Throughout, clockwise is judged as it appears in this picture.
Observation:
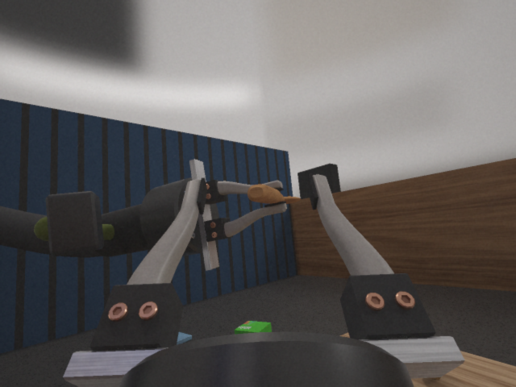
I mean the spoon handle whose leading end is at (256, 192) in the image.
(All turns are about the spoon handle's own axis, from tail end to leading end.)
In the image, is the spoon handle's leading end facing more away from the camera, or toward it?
toward

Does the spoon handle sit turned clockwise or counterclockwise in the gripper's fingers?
clockwise
